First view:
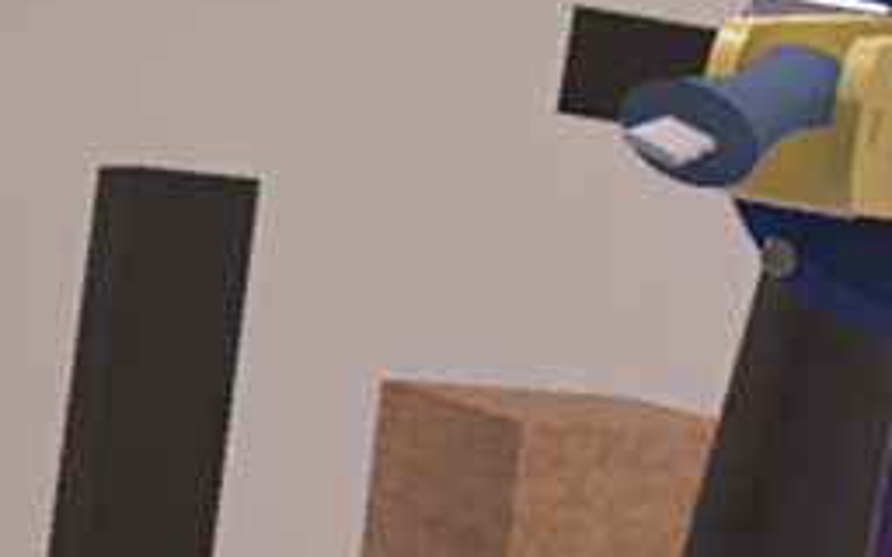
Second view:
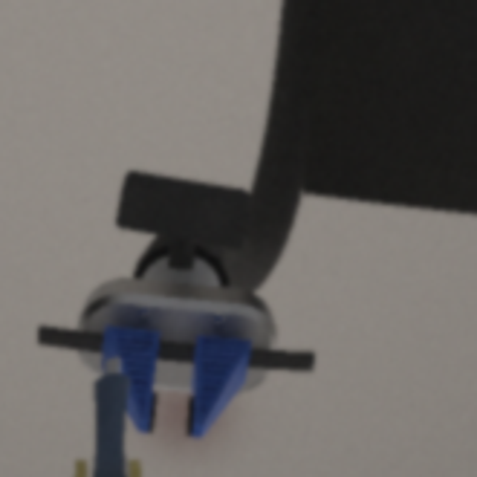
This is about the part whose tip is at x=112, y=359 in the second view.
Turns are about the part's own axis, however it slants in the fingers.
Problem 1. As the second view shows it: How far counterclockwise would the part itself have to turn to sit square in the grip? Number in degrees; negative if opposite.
-17.8
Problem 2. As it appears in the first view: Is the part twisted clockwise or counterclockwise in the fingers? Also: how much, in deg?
Clockwise, 17.8°
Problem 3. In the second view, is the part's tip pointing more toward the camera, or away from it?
Away
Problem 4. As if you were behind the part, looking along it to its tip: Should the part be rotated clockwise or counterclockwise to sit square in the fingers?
Clockwise
